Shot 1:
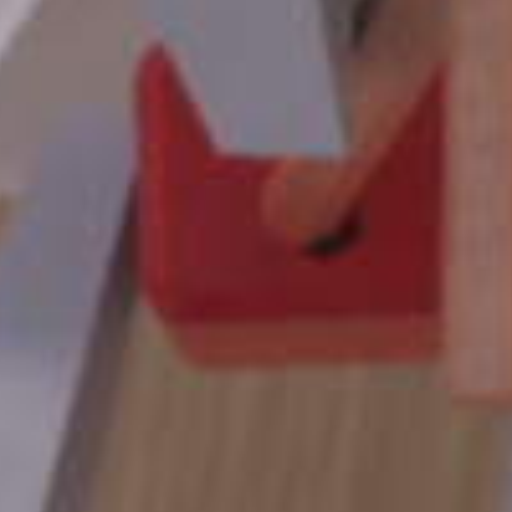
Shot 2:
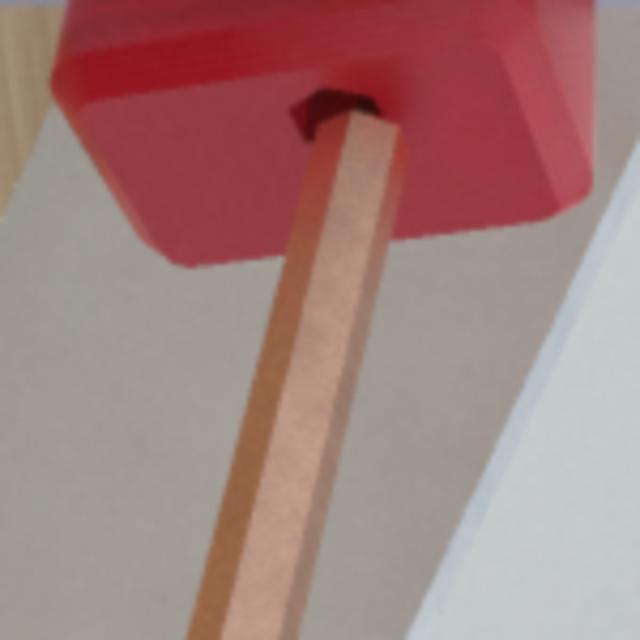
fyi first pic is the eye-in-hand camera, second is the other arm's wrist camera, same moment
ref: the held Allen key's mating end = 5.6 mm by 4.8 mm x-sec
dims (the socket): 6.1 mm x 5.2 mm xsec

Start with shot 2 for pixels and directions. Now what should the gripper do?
Tilt the held Allen key's rear end 7 degrees to the right and 7 degrees nearer to the camera, pivoting on its tip. Turn it 4 degrees anticlockwise, as seen from its rear end. Move the held Allen key 2 mm to the left. Then push it straight in.
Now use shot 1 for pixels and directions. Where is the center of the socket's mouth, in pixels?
(321, 220)
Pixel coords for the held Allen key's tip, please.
(297, 211)
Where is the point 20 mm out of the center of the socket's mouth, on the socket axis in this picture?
(316, 169)
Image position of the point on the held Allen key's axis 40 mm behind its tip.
(390, 47)
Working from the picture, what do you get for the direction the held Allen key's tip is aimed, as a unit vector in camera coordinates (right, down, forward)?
[-0.23, 0.21, 0.95]
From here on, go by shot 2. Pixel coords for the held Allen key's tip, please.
(365, 134)
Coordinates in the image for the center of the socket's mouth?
(338, 119)
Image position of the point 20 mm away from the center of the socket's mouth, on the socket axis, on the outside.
(308, 408)
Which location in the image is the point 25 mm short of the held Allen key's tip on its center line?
(270, 526)
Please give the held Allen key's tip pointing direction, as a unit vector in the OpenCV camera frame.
[0.17, -0.82, 0.55]
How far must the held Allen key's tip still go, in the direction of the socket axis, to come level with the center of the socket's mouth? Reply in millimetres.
1 mm
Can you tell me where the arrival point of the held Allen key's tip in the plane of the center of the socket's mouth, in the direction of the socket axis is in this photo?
(366, 121)
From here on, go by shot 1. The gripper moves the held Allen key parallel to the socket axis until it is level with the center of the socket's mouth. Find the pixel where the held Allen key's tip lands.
(298, 213)
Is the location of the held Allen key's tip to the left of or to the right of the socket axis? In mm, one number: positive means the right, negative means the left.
-2
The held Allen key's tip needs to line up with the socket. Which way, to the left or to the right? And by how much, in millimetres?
right, 2 mm
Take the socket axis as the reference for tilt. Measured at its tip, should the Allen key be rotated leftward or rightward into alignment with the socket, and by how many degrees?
Rightward, 9°
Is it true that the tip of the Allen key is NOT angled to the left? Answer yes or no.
no
